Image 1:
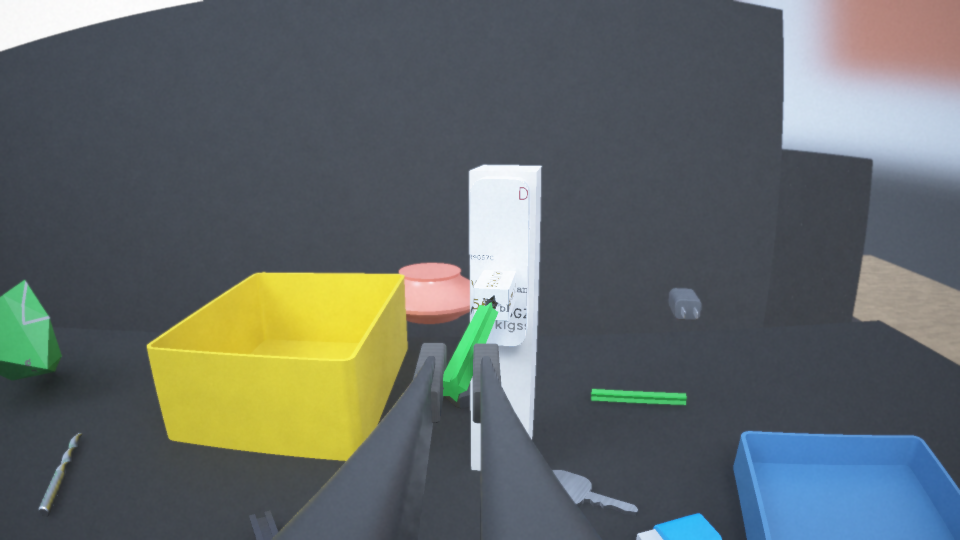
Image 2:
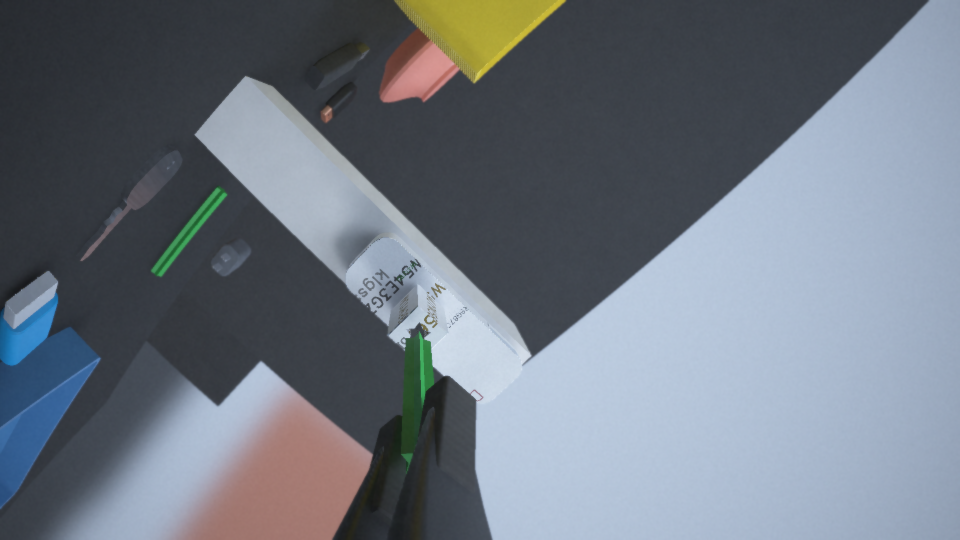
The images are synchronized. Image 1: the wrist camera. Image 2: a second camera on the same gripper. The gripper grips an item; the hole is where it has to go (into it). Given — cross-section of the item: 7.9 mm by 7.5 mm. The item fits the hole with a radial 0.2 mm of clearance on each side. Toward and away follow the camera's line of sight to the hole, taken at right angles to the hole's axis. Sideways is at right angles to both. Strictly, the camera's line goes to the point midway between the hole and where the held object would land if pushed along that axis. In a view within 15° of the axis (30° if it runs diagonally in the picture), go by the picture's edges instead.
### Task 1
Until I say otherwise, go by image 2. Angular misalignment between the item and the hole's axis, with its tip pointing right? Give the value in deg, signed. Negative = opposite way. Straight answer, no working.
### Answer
0.1
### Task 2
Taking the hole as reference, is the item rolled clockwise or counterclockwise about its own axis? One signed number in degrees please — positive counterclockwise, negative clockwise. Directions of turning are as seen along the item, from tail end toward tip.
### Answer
0.0
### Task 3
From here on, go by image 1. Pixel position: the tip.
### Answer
(488, 311)
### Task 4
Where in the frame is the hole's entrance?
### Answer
(491, 304)
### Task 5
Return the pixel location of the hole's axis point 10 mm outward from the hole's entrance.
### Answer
(487, 312)
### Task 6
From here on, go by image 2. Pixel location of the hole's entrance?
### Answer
(417, 334)
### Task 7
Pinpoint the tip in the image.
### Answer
(417, 343)
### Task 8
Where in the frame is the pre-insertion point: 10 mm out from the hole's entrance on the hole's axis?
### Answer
(418, 345)
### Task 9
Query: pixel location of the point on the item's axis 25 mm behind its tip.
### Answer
(418, 377)
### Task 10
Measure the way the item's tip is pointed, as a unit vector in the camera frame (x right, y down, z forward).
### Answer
[-0.11, -0.23, 0.97]
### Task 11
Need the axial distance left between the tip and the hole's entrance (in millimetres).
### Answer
8.3
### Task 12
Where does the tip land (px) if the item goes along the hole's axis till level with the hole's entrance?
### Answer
(417, 334)
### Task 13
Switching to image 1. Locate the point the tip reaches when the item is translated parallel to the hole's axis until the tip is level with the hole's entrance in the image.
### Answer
(491, 304)
